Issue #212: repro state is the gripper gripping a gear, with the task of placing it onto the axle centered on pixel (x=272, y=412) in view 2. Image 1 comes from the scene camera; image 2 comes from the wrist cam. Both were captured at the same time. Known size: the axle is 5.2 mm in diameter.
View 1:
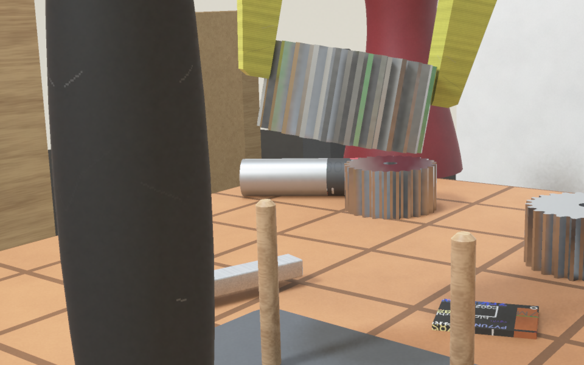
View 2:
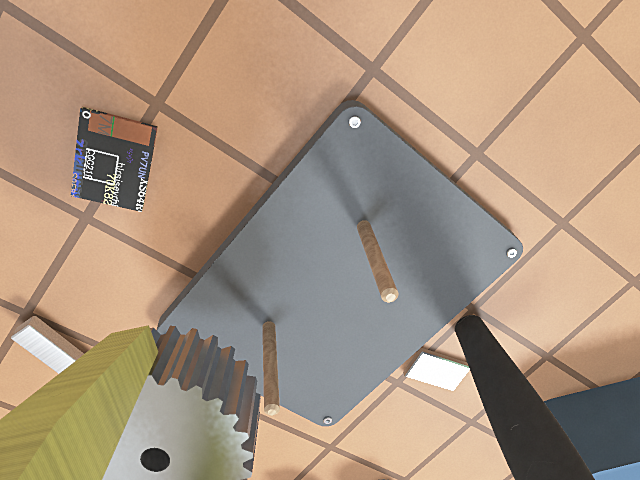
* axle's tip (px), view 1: [265, 200]
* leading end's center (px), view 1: [339, 138]
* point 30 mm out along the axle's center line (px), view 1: [261, 81]
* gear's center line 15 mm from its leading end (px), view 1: [348, 85]
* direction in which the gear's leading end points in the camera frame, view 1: [-0.16, 0.98, 0.13]
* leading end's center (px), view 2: [177, 400]
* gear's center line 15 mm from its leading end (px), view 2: [164, 435]
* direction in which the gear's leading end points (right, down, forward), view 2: [-0.03, -0.32, 0.95]
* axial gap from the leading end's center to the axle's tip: 11 mm
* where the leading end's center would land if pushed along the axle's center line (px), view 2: [182, 371]
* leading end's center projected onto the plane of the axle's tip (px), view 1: [339, 177]

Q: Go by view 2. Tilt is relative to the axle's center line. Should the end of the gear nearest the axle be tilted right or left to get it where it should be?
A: left

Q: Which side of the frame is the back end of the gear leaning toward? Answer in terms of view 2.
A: Left

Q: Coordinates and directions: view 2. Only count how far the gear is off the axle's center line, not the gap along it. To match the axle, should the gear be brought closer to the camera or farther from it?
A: Farther

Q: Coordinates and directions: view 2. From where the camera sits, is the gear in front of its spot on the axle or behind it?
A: in front

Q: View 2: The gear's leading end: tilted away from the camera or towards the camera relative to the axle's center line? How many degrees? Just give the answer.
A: away, 10 degrees

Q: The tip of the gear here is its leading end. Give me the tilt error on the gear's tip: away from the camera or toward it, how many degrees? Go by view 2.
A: Away from the camera, 10°
